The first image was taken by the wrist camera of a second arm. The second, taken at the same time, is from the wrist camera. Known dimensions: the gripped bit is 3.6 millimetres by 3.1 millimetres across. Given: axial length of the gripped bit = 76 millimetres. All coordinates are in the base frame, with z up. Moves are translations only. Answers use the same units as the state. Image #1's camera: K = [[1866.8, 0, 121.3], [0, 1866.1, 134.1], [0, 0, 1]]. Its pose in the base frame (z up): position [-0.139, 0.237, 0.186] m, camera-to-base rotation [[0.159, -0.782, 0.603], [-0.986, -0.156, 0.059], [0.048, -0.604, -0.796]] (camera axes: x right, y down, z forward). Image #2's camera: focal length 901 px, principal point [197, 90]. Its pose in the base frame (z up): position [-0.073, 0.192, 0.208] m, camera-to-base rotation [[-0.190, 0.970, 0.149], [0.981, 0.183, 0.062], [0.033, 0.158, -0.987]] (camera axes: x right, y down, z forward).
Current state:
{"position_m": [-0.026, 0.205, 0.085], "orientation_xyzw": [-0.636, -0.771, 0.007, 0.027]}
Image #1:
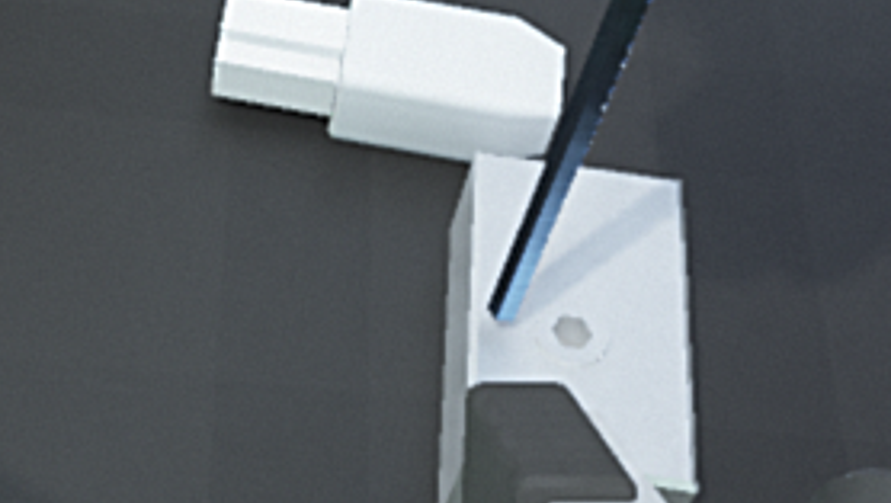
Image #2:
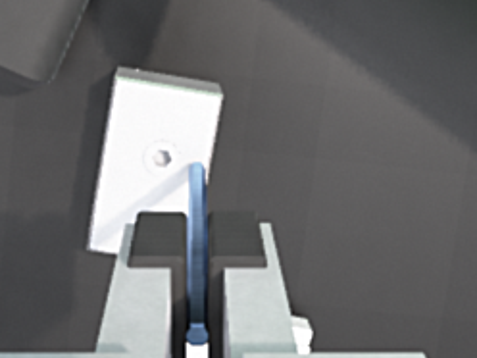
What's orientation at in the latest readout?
[-0.636, -0.771, 0.007, 0.027]
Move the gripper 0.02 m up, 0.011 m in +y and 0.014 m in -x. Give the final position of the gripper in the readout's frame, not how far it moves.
[-0.040, 0.216, 0.105]
